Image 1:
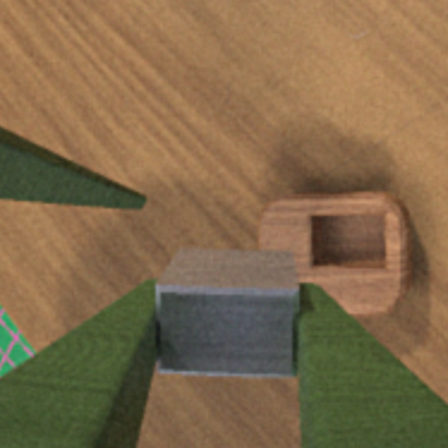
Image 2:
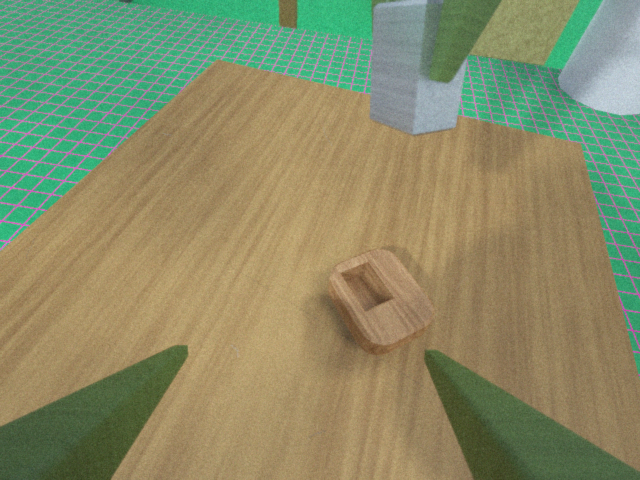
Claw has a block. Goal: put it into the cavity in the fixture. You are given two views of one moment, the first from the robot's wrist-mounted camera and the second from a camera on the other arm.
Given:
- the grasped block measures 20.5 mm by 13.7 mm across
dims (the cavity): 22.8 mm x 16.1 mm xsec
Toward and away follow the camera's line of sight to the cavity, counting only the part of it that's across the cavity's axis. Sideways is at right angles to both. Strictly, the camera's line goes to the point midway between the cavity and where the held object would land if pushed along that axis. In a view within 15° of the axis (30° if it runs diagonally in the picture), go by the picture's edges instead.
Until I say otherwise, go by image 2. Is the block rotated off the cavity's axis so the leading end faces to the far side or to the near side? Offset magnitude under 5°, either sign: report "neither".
near side
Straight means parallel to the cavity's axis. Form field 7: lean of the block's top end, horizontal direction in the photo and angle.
Left, 11°
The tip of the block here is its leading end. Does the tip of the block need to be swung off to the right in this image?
No.
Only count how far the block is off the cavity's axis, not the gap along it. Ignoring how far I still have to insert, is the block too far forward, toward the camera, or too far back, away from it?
It's too far forward.
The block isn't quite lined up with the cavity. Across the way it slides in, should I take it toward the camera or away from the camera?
away
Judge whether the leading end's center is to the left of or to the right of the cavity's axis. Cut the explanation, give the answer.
left
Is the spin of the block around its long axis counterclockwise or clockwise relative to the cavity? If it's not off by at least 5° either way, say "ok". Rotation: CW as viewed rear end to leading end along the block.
ok
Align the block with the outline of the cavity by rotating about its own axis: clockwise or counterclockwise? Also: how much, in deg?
3° counterclockwise
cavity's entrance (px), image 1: (347, 242)
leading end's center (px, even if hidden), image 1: (236, 285)
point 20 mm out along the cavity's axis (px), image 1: (329, 251)
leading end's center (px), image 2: (409, 125)
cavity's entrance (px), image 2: (367, 284)
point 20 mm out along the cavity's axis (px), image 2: (374, 259)
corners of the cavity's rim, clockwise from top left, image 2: (340, 271), (368, 260), (394, 296), (365, 310)
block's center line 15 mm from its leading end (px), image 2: (415, 64)
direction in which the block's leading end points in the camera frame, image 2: [0.03, 0.84, 0.55]
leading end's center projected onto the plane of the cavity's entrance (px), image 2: (362, 286)
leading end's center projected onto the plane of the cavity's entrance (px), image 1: (346, 233)
